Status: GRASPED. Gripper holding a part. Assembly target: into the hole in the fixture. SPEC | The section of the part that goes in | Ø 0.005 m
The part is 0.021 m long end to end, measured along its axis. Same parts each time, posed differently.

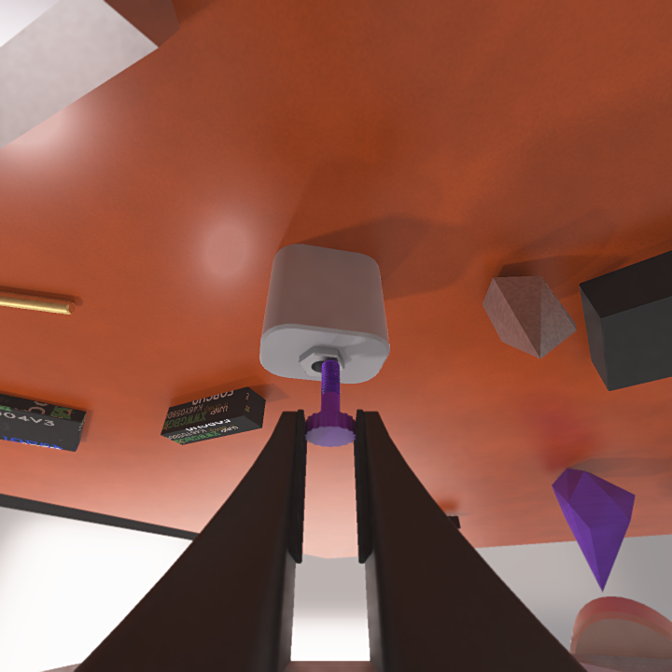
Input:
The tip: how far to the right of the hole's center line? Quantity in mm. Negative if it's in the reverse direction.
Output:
2
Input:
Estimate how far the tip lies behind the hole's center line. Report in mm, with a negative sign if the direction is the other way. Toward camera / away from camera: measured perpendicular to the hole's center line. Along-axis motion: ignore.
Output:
-2
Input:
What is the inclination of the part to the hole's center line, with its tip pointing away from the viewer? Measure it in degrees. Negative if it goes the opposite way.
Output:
1
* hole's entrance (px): (322, 366)
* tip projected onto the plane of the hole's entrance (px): (330, 362)
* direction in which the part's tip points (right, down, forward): [0.01, -0.77, 0.64]

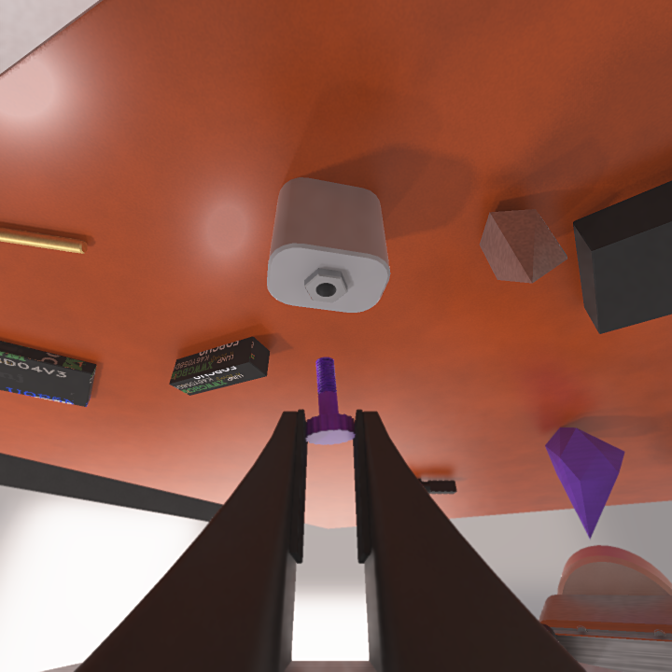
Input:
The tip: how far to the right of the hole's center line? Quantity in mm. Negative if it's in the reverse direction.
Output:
0
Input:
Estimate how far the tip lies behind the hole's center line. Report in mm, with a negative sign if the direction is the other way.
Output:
4
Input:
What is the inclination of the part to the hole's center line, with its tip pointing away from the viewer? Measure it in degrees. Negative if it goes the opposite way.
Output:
-4
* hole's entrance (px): (326, 290)
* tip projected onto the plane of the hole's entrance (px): (325, 299)
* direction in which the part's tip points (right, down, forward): [-0.07, -0.84, 0.54]

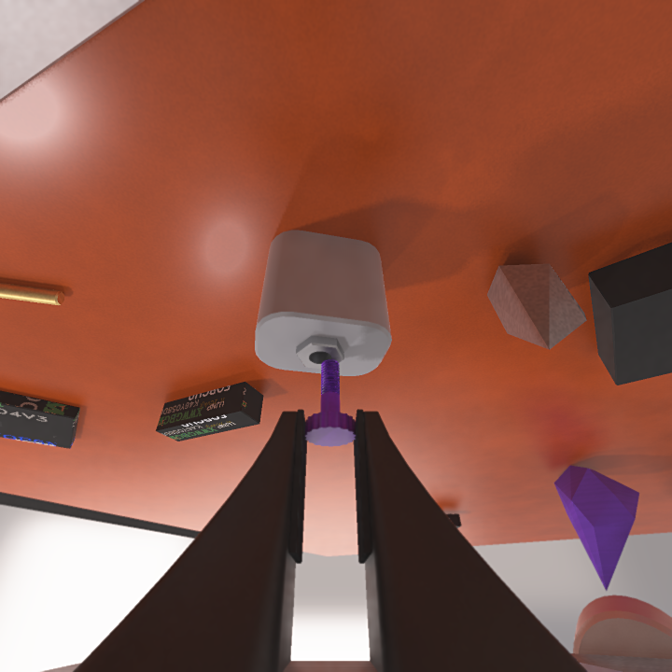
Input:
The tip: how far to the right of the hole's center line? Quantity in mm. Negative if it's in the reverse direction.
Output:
3
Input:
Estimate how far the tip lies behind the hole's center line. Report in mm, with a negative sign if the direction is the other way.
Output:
3
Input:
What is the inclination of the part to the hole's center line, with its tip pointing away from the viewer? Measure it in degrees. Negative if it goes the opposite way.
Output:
0
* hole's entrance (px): (320, 357)
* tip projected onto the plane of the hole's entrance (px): (330, 363)
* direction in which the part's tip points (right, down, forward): [0.00, -0.78, 0.62]

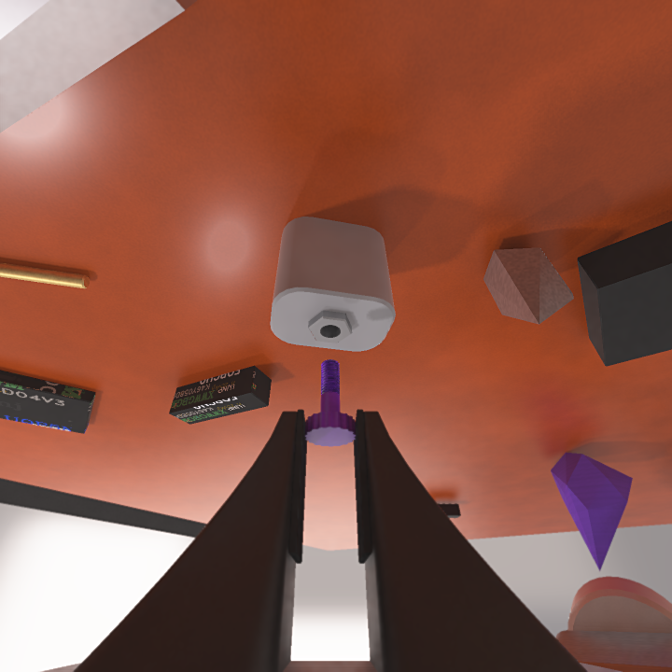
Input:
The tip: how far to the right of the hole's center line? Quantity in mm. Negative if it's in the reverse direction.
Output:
0
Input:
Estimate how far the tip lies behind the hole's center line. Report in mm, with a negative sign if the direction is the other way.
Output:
0
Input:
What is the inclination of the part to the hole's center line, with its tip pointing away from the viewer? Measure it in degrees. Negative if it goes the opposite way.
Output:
0
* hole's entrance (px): (330, 331)
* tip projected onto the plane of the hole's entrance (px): (330, 331)
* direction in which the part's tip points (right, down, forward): [0.00, -0.78, 0.62]

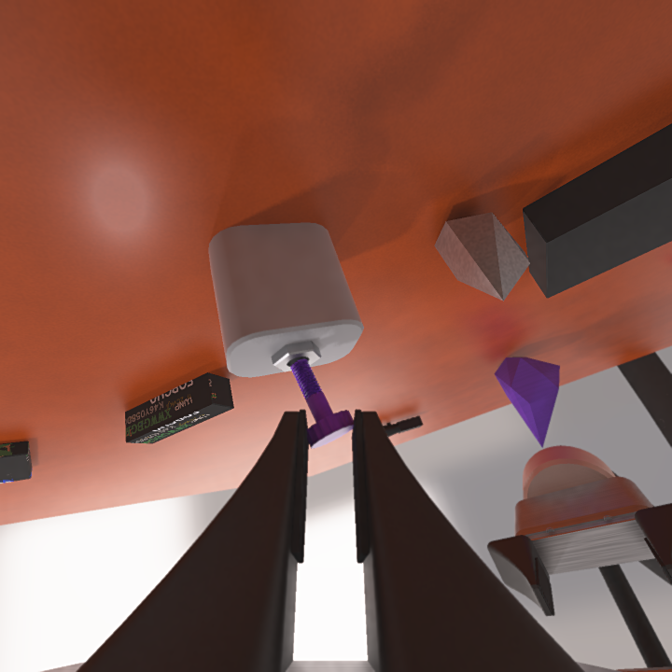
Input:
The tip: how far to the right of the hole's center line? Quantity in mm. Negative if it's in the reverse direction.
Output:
0
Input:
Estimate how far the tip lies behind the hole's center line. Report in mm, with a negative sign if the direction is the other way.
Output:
0
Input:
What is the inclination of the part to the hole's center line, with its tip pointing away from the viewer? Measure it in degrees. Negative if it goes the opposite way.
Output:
-1
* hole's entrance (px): (298, 361)
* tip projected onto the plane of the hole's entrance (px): (298, 361)
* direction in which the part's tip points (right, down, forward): [-0.44, -0.81, 0.39]

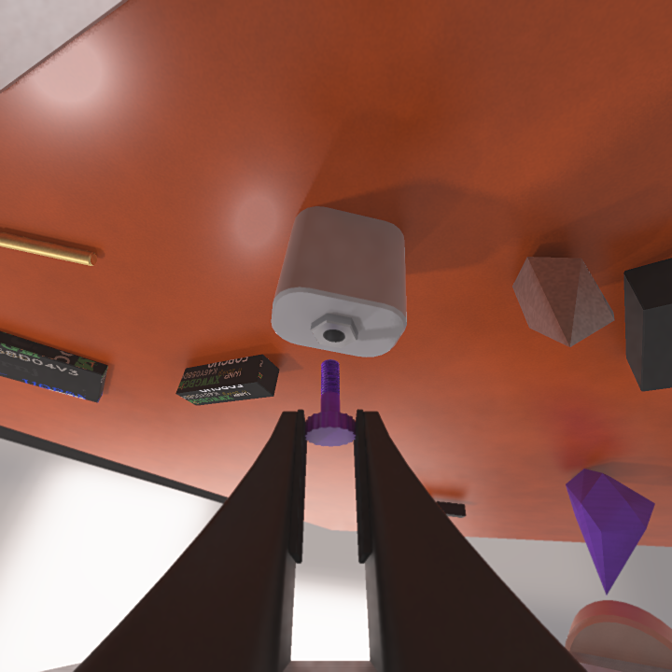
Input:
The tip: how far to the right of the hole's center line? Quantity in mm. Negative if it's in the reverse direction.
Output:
0
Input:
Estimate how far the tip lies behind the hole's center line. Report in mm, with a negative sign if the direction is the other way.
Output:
5
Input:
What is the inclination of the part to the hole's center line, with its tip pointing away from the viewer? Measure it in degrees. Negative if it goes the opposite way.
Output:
3
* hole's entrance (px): (334, 335)
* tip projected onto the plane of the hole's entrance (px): (332, 346)
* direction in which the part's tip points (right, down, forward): [0.00, -0.78, 0.62]

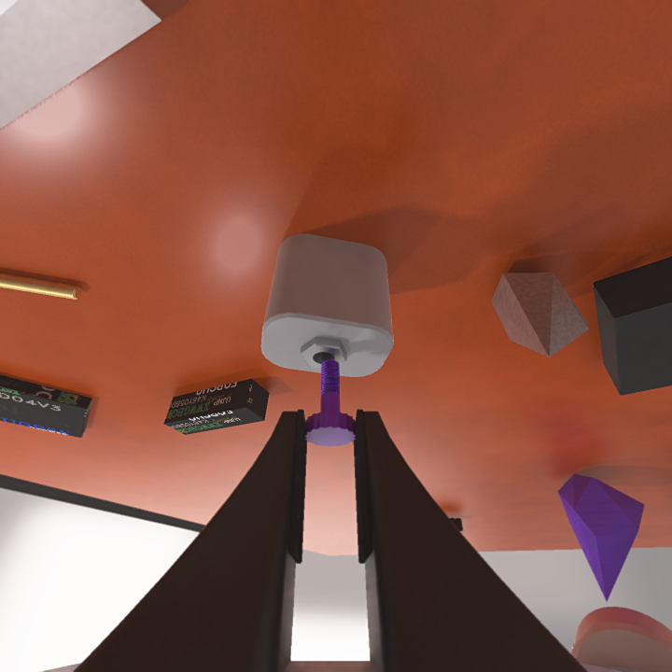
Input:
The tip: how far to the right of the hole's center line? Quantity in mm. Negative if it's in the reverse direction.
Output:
2
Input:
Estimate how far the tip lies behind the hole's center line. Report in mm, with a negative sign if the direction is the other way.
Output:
0
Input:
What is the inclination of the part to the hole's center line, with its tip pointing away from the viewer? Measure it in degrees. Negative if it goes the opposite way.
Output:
0
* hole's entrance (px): (323, 358)
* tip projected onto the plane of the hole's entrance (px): (330, 358)
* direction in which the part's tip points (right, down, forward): [0.00, -0.78, 0.62]

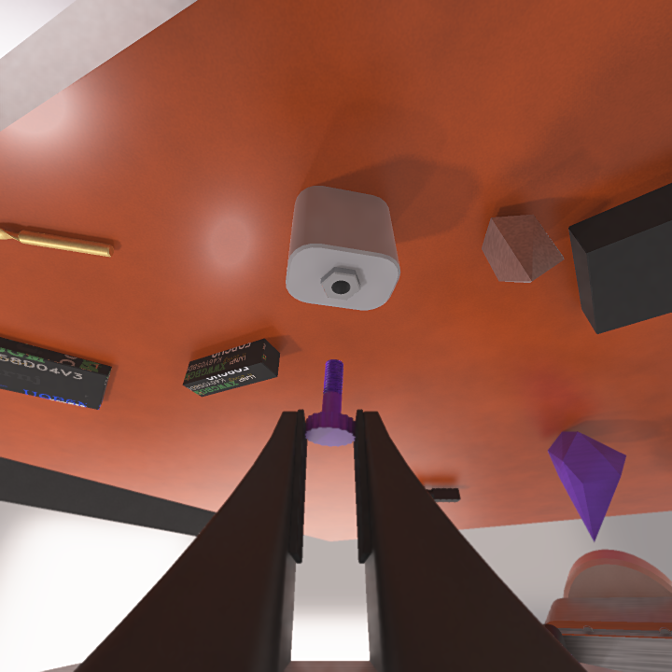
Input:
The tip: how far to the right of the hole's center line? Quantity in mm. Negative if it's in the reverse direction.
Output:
-2
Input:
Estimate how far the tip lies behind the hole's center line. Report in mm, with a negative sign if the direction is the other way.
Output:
1
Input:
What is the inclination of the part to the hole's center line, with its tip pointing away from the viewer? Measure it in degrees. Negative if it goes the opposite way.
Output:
-1
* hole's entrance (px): (341, 287)
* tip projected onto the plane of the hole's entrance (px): (333, 289)
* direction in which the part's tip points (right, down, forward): [0.06, -0.79, 0.61]
